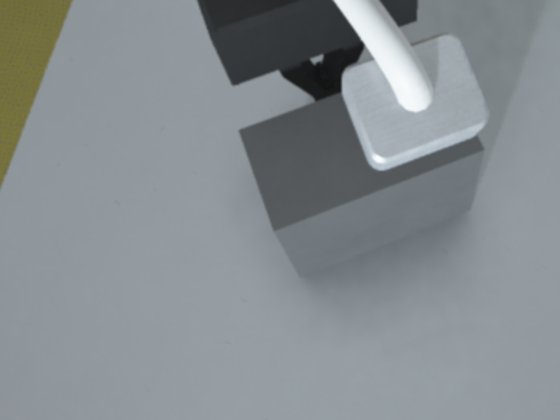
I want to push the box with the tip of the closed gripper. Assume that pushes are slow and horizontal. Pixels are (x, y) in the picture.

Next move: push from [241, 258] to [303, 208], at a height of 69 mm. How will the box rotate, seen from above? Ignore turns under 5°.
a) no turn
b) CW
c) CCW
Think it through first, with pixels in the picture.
In the picture, it goes mostly right.
The center of mass is at [365, 174]. Projected to the push's height, it's at [363, 160].
The push's line passes through the center of mass.
Pushing right, through the center of mass, slides it with almost no turn.
Answer: a
